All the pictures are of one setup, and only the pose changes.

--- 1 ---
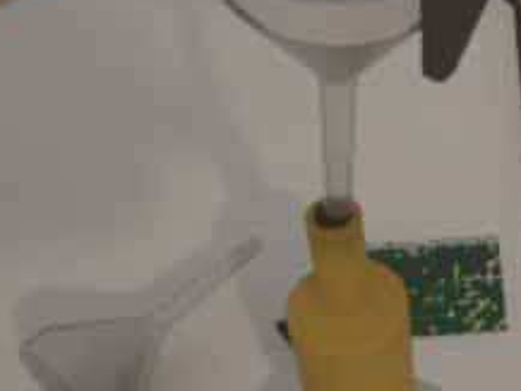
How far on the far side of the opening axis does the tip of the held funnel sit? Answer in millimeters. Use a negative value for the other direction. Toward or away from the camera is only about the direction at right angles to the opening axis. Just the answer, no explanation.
+0.6

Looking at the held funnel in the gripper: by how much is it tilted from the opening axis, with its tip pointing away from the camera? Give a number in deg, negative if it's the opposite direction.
+5
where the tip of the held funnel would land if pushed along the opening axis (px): [339, 211]
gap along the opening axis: 1.3 mm

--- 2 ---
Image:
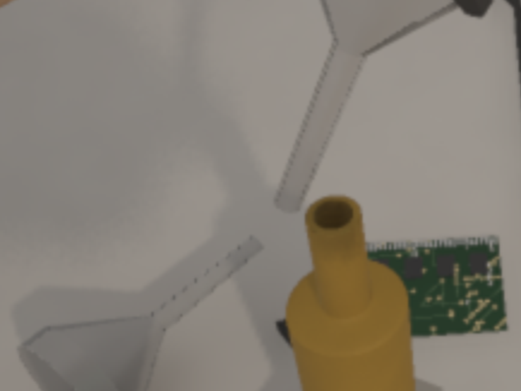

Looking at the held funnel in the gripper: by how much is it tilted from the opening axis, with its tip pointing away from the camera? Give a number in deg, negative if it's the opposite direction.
-5
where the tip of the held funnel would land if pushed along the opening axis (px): [289, 216]
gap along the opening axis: 4.8 mm

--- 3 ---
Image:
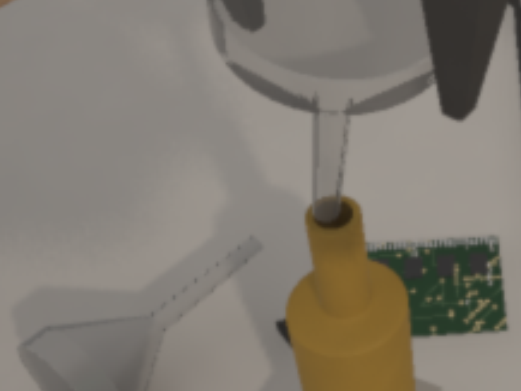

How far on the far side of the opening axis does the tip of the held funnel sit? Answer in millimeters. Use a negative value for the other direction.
+1.0

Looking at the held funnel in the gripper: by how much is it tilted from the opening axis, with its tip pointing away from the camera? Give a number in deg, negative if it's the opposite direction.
+14
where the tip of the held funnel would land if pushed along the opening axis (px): [326, 212]
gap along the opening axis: 1.1 mm

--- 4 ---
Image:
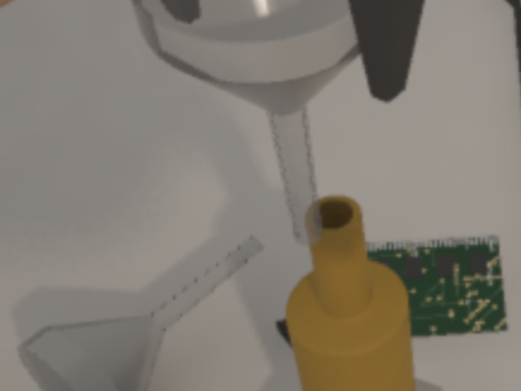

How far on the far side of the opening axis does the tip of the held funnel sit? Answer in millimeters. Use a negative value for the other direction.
-6.6

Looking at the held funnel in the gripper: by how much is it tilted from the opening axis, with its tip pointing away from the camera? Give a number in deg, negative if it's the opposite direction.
+5
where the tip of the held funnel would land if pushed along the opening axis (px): [308, 238]
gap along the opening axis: 1.2 mm

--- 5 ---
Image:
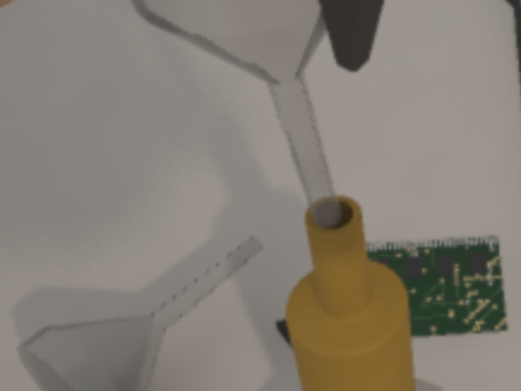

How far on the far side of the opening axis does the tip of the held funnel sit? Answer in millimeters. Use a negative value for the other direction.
-1.3
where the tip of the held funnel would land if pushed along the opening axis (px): [328, 219]
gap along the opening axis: 0.5 mm
